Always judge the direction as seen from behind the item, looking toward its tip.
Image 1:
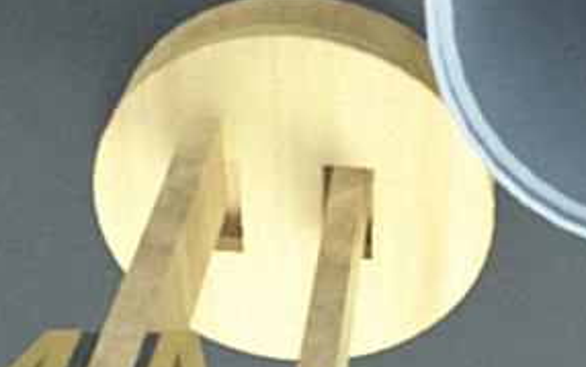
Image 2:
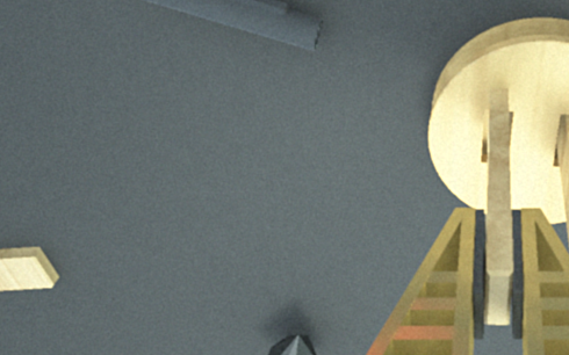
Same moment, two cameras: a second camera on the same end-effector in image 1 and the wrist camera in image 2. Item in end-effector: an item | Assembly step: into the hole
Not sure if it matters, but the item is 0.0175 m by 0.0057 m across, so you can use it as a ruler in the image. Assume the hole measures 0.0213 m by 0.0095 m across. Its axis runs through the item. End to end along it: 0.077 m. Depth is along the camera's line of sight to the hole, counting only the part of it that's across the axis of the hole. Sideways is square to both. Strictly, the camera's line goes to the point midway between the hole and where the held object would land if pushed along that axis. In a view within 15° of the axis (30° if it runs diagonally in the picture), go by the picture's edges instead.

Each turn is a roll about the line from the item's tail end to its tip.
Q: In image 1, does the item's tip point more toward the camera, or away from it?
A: away
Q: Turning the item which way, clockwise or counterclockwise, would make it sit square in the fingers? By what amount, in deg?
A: 2.4° counterclockwise
